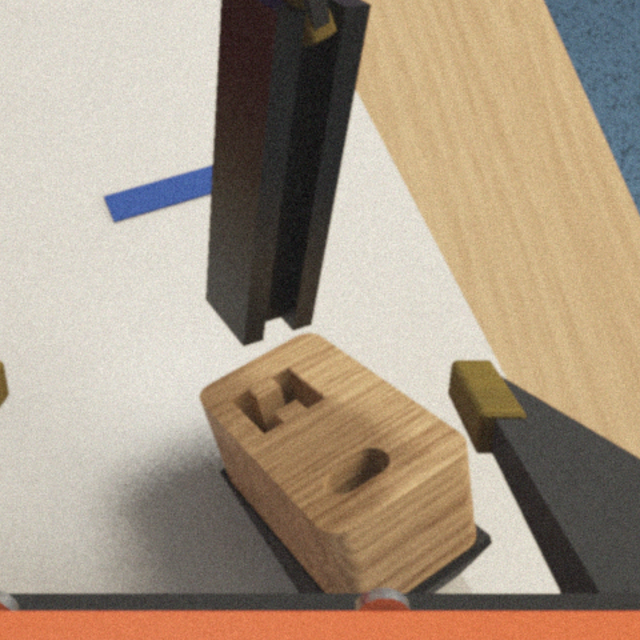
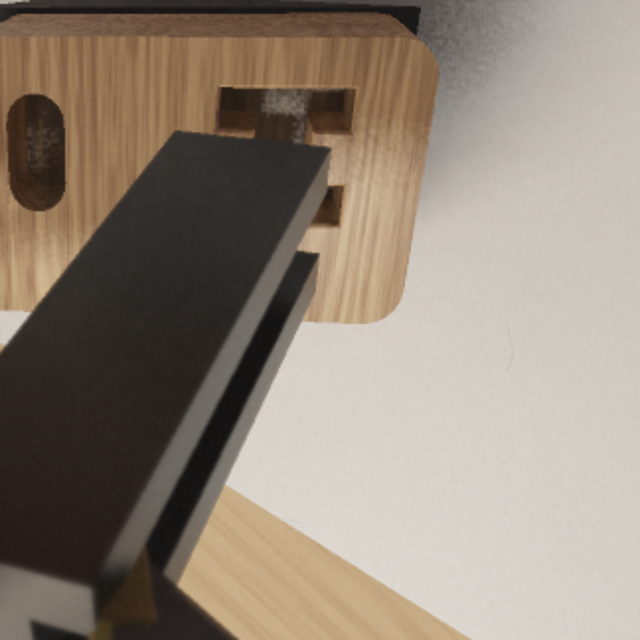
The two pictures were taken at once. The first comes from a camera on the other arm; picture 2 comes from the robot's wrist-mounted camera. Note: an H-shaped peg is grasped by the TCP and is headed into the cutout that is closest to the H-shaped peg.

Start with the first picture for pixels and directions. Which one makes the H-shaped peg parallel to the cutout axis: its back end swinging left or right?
left

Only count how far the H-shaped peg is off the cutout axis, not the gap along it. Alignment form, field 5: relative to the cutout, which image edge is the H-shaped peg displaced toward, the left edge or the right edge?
Right edge

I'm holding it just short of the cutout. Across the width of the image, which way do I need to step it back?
To the left.

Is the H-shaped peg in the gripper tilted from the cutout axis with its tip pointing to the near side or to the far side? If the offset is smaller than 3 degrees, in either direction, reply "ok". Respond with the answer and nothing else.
far side

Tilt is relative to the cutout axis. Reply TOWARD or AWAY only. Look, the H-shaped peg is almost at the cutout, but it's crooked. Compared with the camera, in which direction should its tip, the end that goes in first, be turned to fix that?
TOWARD

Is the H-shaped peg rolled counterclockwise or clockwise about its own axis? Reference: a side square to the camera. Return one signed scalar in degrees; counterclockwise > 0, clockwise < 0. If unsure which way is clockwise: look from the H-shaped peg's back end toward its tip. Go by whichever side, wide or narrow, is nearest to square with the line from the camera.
34

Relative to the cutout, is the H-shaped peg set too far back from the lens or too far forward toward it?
Too far forward toward the lens, 7 mm.

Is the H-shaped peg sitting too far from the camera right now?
No

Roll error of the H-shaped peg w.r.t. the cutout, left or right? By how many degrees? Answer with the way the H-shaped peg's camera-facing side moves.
0 degrees
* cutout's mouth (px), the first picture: [275, 398]
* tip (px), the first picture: [258, 312]
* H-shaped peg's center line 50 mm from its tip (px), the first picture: [272, 188]
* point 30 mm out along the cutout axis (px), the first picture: [258, 339]
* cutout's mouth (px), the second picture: [281, 158]
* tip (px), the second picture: [247, 213]
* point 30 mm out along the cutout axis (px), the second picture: [285, 192]
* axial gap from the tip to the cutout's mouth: 45 mm
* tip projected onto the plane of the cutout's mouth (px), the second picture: [247, 158]
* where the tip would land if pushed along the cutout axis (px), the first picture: [285, 406]

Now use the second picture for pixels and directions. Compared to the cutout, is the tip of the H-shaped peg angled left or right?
Right.

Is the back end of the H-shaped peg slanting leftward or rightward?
It slants leftward.
